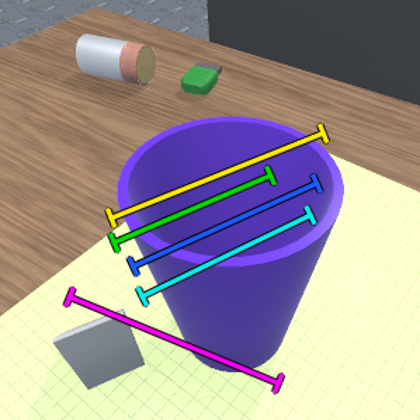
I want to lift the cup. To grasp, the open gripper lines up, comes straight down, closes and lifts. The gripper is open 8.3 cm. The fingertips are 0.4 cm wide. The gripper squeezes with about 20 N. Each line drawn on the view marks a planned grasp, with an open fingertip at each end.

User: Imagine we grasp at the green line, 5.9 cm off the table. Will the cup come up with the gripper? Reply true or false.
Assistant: false
